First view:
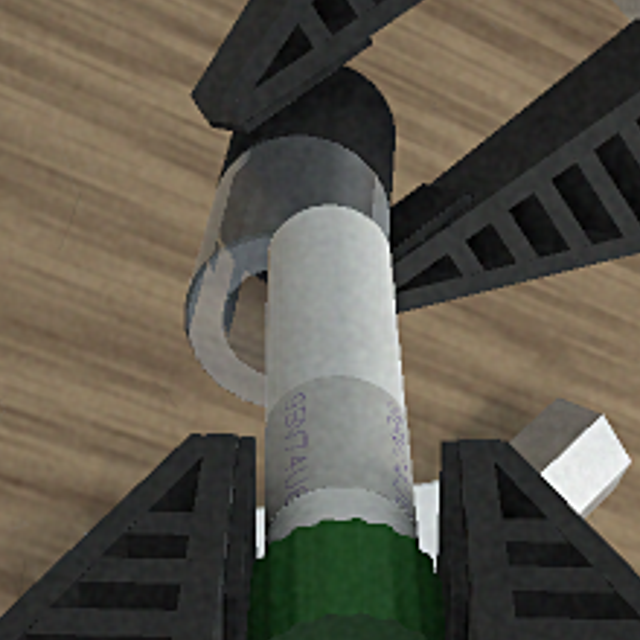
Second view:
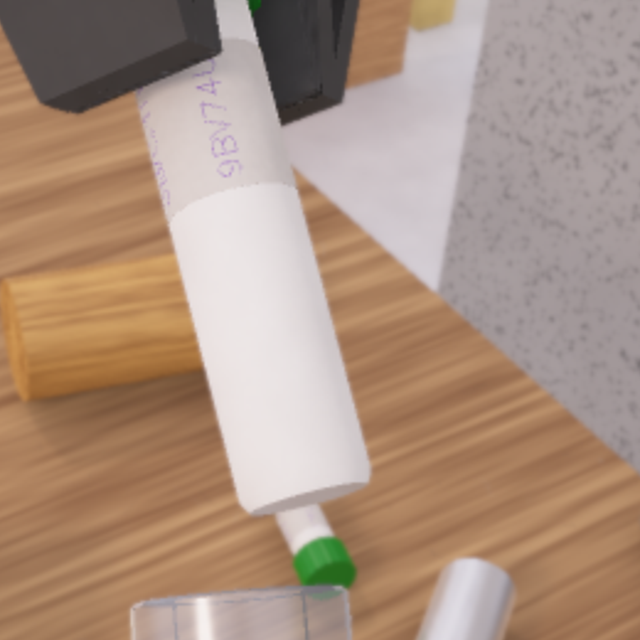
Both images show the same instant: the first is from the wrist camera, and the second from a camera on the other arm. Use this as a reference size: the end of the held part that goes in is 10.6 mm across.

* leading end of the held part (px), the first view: (328, 252)
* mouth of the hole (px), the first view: (282, 323)
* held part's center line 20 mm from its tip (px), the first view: (335, 400)
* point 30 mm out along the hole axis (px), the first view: (249, 512)
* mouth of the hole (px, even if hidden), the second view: (238, 596)
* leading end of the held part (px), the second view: (308, 499)
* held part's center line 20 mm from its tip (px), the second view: (245, 256)
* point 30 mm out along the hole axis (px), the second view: (208, 245)
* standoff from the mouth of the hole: 6.5 mm
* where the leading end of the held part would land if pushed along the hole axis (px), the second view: (316, 582)
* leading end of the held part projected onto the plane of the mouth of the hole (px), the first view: (333, 219)

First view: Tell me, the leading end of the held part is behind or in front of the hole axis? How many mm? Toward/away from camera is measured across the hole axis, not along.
11.0 mm in front

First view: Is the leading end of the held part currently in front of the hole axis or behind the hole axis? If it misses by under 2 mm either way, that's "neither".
in front

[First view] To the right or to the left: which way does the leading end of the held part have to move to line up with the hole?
left

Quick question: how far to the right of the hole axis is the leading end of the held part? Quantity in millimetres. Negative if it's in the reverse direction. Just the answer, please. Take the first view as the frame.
3.0

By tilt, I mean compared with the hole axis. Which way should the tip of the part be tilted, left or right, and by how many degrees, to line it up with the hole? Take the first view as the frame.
Right, 6 degrees

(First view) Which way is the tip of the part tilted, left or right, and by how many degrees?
Left, 6 degrees

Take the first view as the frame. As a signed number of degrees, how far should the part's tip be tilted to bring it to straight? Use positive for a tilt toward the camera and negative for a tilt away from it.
-7°

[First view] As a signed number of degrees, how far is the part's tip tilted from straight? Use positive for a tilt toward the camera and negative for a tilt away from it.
+7°
